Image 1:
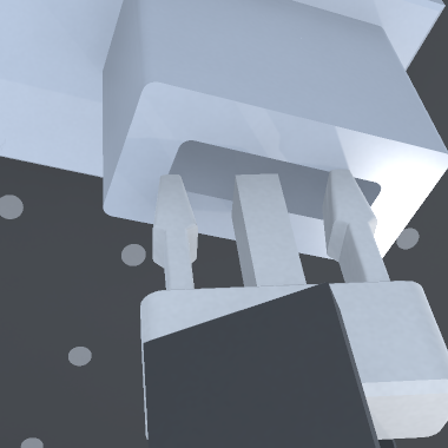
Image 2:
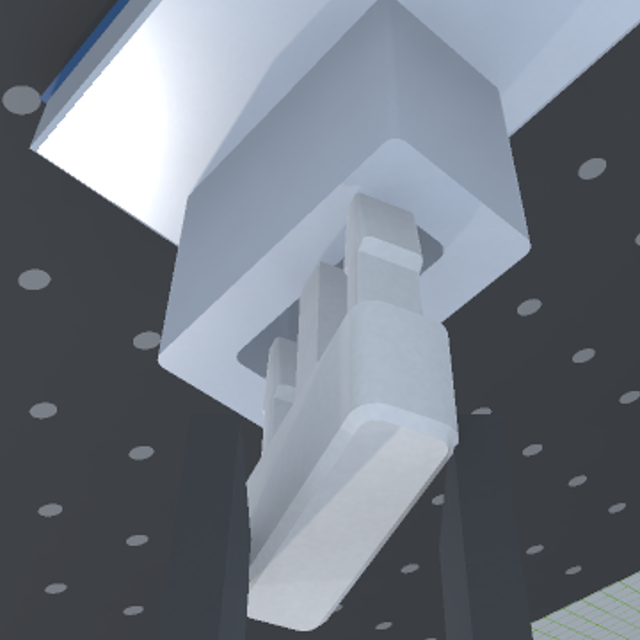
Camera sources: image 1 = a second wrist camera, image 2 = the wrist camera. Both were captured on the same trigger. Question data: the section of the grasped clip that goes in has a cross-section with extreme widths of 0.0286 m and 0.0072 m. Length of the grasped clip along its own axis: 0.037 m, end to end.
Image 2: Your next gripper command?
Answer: Twist the grasped clip 17 degrees clockwise, as seen from its back end. Move the grasped clip 3.1 mm away from the camera. Then slide it straight in.
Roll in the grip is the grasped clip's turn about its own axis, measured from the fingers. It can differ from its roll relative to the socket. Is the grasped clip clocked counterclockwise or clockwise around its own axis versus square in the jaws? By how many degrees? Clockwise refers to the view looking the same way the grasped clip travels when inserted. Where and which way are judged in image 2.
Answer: Clockwise, 25 degrees
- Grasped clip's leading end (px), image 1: (253,192)
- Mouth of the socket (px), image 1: (275,185)
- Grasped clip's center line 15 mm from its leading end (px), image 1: (270,271)
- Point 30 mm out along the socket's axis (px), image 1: (320,361)
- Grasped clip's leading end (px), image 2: (338,286)
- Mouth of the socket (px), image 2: (336,306)
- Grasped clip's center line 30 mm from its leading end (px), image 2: (336,480)
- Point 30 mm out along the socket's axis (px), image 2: (334,500)
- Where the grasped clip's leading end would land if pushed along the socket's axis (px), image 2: (338,285)
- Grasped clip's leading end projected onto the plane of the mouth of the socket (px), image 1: (253,192)
